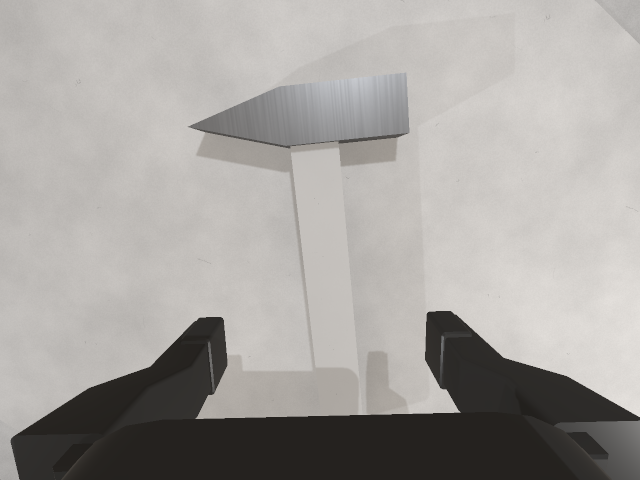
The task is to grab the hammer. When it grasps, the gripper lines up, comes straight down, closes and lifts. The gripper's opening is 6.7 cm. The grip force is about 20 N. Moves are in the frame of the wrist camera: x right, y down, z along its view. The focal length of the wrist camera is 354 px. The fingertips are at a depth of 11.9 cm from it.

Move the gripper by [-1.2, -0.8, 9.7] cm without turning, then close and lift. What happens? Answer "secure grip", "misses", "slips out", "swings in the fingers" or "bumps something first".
swings in the fingers
